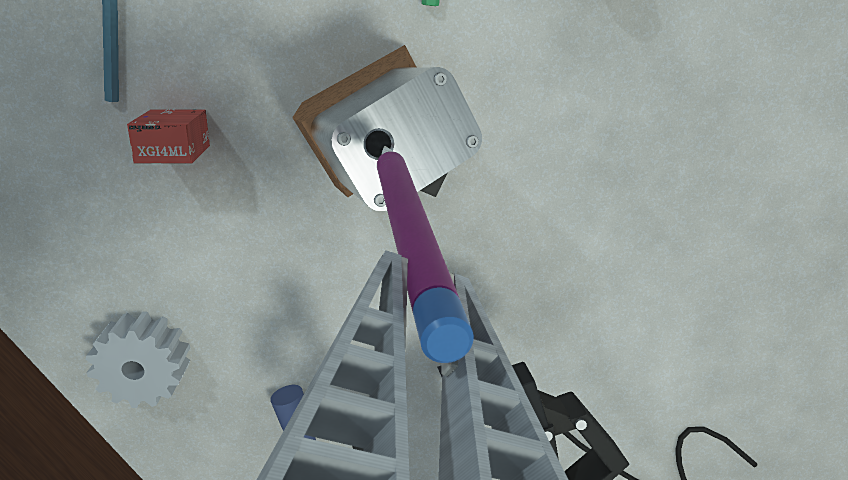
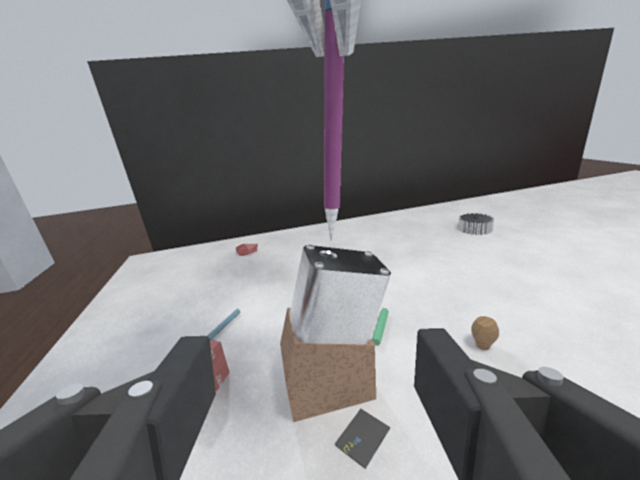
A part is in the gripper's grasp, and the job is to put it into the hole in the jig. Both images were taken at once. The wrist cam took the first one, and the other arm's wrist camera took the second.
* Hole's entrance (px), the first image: [378, 144]
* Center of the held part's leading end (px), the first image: [385, 147]
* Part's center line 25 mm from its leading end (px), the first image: [391, 166]
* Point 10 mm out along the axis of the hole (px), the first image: [385, 147]
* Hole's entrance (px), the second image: [328, 254]
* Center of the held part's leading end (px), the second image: [331, 240]
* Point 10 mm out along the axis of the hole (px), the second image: [331, 240]
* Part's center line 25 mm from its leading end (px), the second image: [331, 204]
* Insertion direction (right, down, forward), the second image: [-0.21, 0.92, 0.32]
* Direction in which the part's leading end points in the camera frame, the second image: [0.00, 0.91, 0.42]
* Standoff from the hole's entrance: 1.0 cm
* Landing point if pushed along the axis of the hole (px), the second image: [327, 254]
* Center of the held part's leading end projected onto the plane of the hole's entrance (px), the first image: [378, 144]
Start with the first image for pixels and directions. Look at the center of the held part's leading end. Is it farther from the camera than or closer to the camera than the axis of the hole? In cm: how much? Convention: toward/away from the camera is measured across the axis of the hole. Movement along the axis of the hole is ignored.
0.0 cm
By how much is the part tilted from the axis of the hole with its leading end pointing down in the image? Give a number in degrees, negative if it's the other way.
-12
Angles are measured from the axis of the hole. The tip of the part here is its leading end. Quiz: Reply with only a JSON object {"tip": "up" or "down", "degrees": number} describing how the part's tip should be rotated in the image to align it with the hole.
{"tip": "down", "degrees": 12}
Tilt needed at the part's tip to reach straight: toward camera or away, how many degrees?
Toward, 5°
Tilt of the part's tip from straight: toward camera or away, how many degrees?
Away, 5°
